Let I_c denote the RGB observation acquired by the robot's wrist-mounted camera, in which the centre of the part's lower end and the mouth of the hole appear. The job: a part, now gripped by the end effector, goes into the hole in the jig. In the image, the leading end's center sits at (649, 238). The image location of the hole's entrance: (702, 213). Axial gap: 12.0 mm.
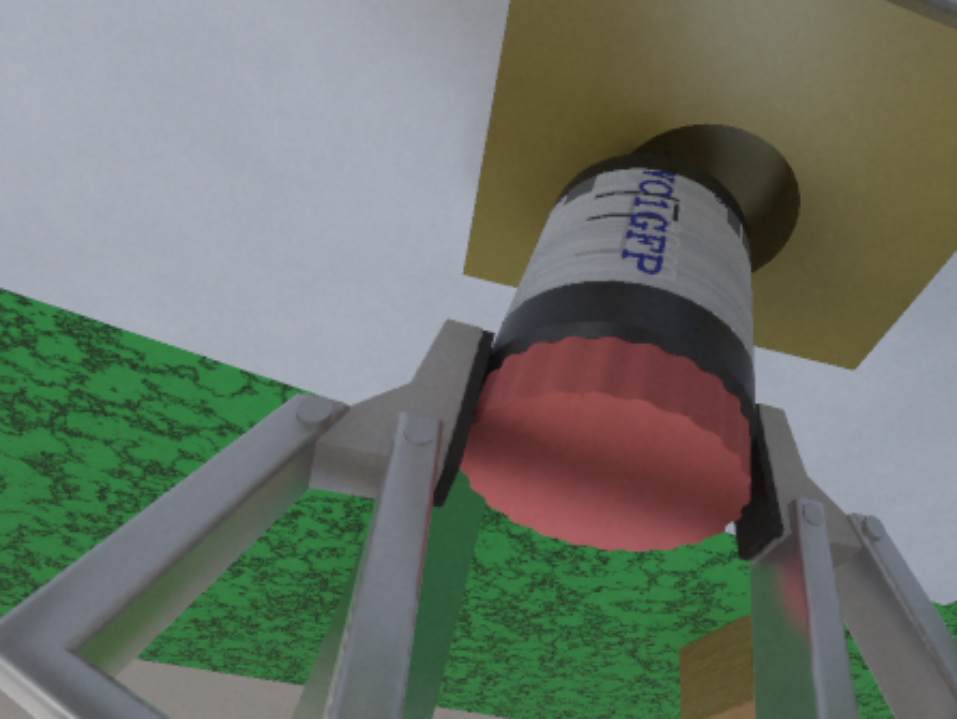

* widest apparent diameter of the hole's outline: 194 px
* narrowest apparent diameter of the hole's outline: 160 px

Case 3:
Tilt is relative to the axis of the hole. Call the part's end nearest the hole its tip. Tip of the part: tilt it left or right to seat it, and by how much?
Left by 5.7°

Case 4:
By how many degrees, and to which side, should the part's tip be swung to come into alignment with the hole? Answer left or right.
5.7 degrees, left
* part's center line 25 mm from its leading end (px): (638, 295)
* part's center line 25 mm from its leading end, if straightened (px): (648, 295)

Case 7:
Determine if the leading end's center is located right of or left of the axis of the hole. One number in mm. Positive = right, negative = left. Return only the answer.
-16.4

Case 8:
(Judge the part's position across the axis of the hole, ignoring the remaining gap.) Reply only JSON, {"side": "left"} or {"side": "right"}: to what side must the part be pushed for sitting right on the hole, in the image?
{"side": "right"}
